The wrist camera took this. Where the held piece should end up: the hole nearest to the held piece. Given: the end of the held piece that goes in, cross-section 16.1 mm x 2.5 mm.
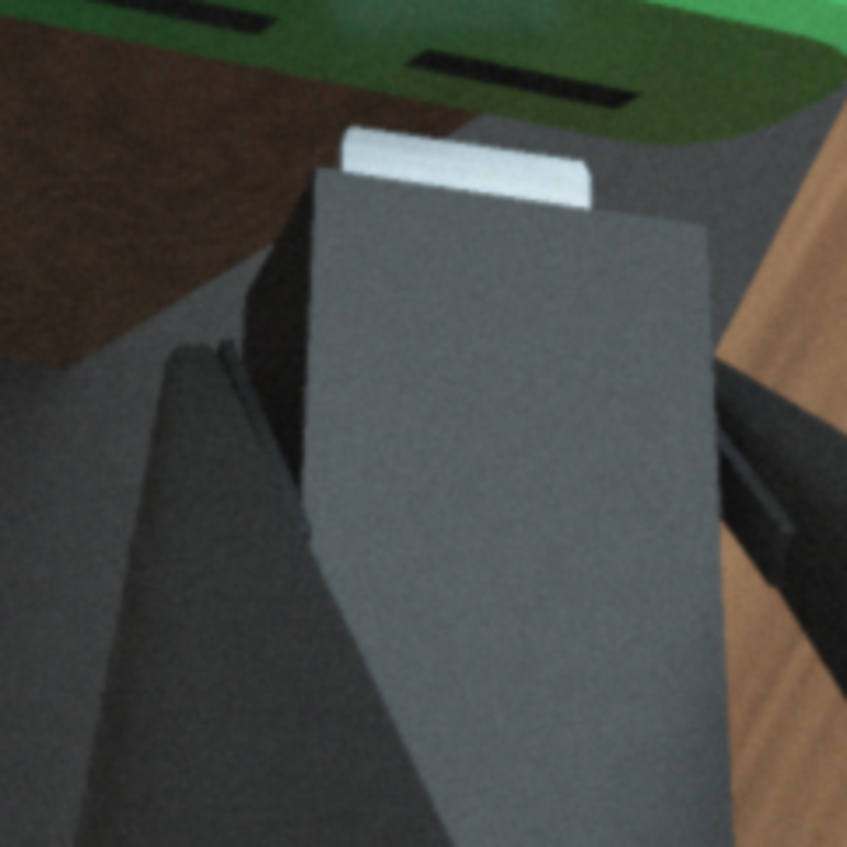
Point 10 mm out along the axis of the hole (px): (538, 221)
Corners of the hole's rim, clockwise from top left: (401, 65), (427, 48), (644, 94), (615, 110)

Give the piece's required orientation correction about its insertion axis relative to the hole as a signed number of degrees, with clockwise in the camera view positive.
17.9°

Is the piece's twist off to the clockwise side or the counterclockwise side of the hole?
counterclockwise

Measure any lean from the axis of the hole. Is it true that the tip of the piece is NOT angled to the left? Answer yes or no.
yes

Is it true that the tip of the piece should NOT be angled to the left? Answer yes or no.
no
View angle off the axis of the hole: 66.1°

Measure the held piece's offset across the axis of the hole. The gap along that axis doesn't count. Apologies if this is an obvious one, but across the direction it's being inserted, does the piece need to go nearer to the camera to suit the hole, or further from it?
nearer

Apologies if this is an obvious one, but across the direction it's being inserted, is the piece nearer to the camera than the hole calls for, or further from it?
further
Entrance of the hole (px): (523, 80)
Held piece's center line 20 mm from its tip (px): (458, 440)
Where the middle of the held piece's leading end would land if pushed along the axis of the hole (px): (455, 92)
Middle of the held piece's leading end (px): (460, 151)
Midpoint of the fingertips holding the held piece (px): (432, 366)
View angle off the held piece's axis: 64.6°

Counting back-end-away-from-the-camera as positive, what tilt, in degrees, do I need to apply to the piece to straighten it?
3.3 degrees
